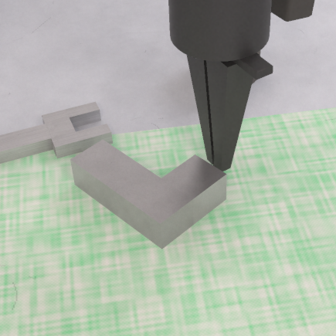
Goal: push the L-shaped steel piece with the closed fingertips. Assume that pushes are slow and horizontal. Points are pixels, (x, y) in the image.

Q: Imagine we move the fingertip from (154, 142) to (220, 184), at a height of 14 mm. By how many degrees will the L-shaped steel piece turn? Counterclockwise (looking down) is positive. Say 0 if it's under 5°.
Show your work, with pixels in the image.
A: In the image, it goes mostly right.
The center of mass is at (148, 190).
The push's line passes above the center of mass.
Pushing right, above the center of mass, turns it clockwise.
Answer: -35
